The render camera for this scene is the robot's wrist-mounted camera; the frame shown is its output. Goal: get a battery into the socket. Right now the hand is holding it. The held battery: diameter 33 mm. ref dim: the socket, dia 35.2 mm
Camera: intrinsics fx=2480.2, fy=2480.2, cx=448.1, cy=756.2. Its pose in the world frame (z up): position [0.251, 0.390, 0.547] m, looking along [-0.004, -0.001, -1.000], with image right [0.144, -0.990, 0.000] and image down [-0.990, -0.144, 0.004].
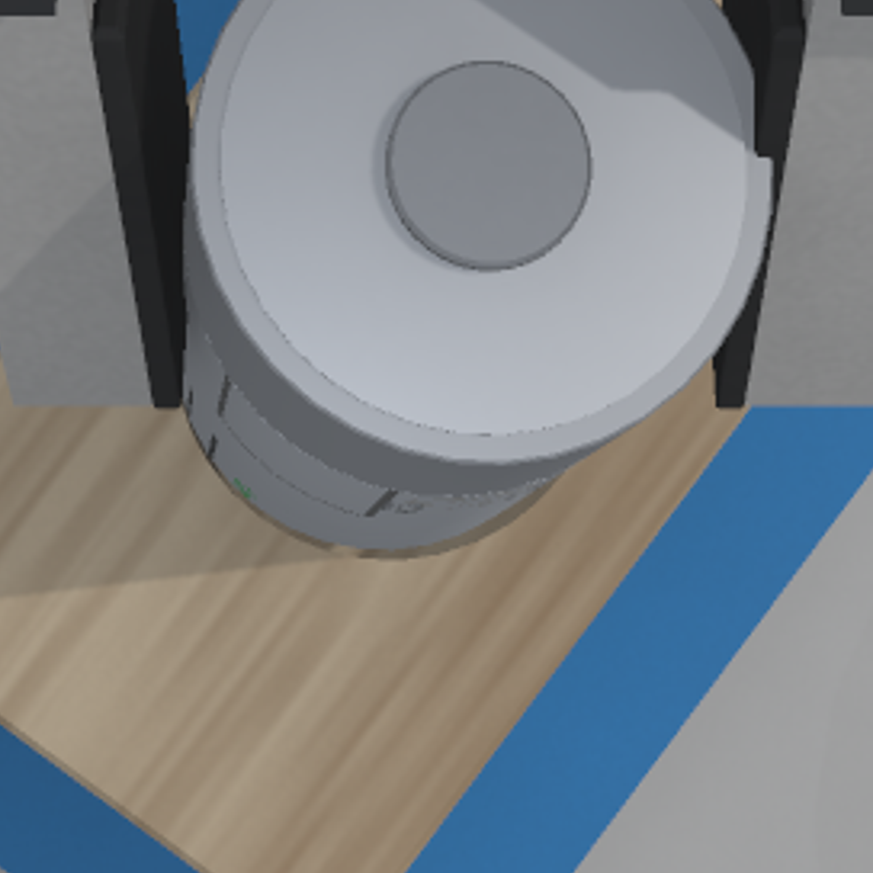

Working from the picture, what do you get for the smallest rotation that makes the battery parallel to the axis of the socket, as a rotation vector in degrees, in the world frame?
[-7, -1, 0]
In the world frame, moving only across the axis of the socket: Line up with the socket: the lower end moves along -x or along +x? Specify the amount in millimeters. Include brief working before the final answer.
Move right ≈ 0.7 mm, along [0.14, -0.99, 0.00]
Move toward the bottom of the picture ≈ -0.5 mm, along [-0.99, -0.14, 0.00]
x: 0.7 × 0.14 + -0.5 × -0.99 = 0.6 mm
Final answer: +x, 0.6 mm
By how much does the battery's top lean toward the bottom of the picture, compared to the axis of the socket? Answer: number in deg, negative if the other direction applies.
0
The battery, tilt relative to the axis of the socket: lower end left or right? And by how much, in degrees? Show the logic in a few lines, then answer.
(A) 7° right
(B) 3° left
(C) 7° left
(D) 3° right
Lower end at (380, 344)
50 mm back along its center line: (461, 211)
If it were straight, that would be at (357, 209)
The difference has a component of 103.7 px right
At about 16.62 px/mm, that's 103.7 / 16.62 = 6.2 mm
Its top leans asin(6.2 / 50) = 7° that way, so its lower end points left
Final answer: C
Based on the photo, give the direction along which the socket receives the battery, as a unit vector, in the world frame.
[0.00, 0.00, -1.00]
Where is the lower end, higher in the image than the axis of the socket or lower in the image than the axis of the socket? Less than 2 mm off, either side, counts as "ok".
ok
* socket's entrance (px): (389, 342)
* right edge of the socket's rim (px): (606, 342)
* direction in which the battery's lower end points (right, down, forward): [-0.12, 0.00, 0.99]
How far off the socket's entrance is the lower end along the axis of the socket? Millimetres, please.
Hard to tell when looking along the axis: probably 0 to 11 mm. A look from the side would settle it.
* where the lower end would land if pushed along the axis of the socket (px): (381, 348)
